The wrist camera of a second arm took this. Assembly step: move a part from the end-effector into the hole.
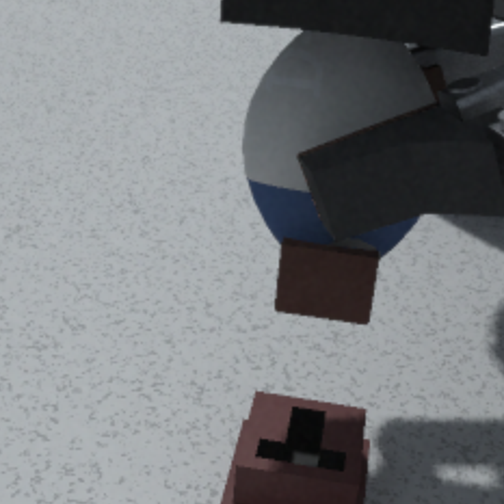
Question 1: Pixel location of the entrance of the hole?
(304, 435)

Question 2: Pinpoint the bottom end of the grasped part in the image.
(323, 303)

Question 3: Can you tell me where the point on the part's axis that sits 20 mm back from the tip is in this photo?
(338, 179)

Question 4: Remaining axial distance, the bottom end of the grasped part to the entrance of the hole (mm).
24 mm

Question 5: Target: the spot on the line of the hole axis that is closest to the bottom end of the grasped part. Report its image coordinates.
(321, 318)

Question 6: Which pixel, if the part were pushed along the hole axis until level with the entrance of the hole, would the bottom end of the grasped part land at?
(306, 419)

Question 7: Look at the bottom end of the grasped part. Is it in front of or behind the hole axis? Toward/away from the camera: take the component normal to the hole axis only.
behind

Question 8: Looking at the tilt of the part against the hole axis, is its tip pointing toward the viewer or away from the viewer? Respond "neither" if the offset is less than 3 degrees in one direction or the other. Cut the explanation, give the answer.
toward

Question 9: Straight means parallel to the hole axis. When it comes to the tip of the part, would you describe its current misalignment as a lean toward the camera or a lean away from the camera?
Toward

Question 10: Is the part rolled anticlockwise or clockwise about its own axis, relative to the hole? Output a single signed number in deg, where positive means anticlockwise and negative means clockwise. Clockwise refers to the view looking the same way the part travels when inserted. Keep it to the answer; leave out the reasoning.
+1
